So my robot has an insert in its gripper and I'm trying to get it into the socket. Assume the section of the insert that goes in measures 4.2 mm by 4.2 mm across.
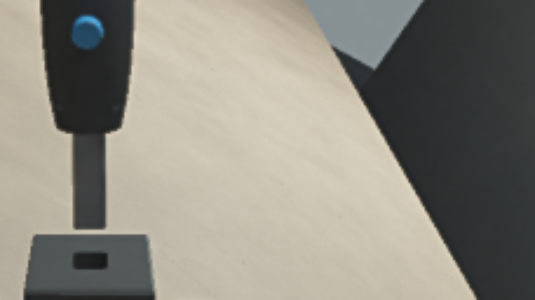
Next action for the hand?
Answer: It's lined up and straight, so guide it straight in.

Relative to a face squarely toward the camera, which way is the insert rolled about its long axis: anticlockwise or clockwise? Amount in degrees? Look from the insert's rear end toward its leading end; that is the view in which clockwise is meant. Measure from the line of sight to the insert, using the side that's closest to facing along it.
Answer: Can't tell exactly from this view: somewhere between 16.0 degrees clockwise and 17.0 degrees anticlockwise. I'd look again from closer, or from another side.
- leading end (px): [89, 222]
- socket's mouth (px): [90, 260]
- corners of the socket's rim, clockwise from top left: [72, 252], [108, 252], [108, 269], [71, 269]
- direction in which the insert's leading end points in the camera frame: [0.01, 0.97, 0.25]
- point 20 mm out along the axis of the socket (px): [88, 110]
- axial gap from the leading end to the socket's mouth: 5 mm
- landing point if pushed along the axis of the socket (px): [90, 260]
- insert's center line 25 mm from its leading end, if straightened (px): [87, 28]
